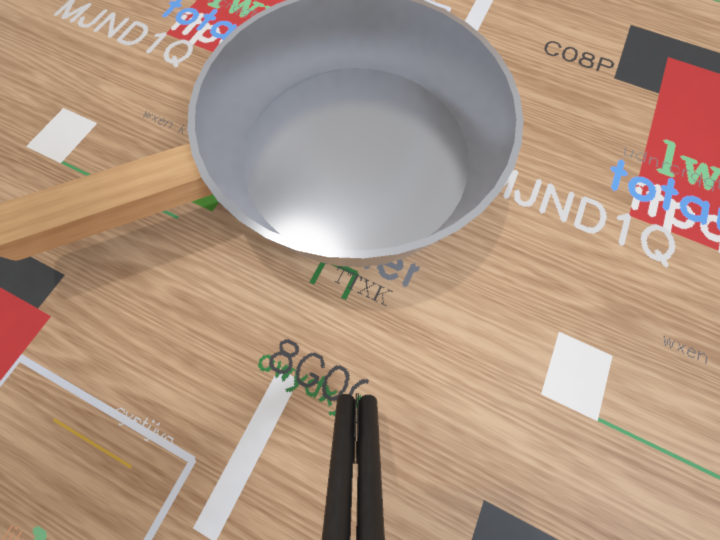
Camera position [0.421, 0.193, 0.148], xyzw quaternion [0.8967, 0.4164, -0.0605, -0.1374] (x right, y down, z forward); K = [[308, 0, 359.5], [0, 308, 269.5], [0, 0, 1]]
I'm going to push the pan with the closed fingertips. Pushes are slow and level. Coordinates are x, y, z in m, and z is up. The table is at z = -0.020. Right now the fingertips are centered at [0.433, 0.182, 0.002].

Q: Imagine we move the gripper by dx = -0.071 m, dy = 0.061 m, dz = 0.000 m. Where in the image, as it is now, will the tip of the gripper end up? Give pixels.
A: [358, 213]

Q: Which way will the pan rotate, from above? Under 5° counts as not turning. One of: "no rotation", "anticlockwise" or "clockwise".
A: no rotation

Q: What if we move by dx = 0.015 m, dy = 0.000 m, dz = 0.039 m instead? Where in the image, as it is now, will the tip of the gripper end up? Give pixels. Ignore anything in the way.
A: [387, 461]

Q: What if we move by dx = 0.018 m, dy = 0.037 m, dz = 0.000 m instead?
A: [446, 380]

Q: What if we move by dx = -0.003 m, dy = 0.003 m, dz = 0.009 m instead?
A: [357, 397]

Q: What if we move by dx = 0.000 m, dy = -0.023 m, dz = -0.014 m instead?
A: [318, 437]
